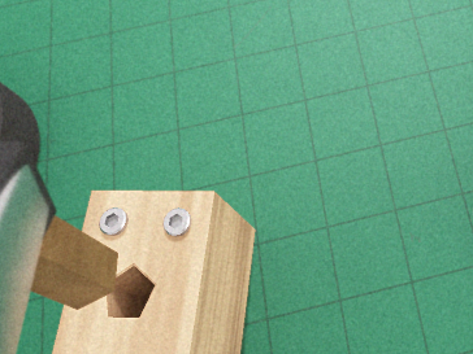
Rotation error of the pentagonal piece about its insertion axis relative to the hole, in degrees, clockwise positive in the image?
-27
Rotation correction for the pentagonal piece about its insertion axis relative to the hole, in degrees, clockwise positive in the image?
+27
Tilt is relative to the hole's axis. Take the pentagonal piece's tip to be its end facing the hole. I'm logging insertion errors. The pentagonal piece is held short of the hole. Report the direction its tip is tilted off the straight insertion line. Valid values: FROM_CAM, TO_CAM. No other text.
TO_CAM
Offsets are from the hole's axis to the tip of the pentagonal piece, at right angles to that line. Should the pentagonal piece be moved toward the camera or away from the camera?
away from the camera
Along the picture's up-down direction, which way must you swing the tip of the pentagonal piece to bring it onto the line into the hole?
Upward
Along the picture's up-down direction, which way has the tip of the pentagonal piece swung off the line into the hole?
Downward
